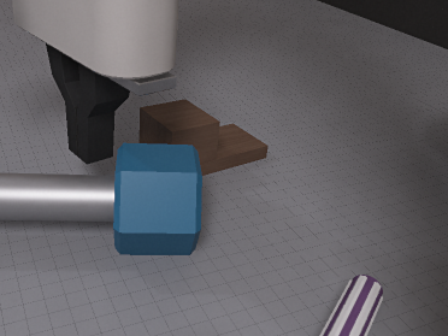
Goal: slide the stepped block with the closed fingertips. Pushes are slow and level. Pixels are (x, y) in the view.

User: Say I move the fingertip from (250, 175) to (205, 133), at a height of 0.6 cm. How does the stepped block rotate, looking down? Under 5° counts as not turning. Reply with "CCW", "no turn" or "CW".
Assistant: CCW
